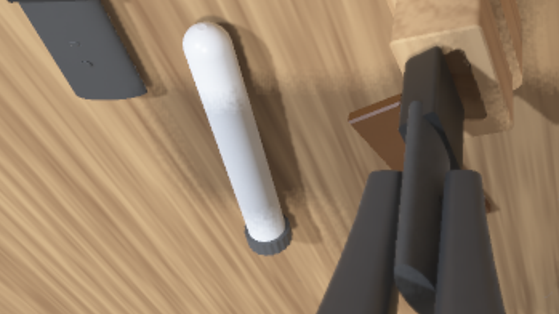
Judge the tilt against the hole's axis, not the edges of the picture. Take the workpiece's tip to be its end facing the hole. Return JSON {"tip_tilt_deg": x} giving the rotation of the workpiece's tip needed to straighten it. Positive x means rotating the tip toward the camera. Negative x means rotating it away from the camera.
{"tip_tilt_deg": -3}

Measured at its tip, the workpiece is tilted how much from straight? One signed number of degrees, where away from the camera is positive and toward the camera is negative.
-3°

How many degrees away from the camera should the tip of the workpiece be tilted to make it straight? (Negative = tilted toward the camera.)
3°

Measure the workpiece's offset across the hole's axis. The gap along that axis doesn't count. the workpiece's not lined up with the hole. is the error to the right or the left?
to the left

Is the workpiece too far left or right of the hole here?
left

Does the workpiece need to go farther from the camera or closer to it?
Farther from the camera, by 3 mm.
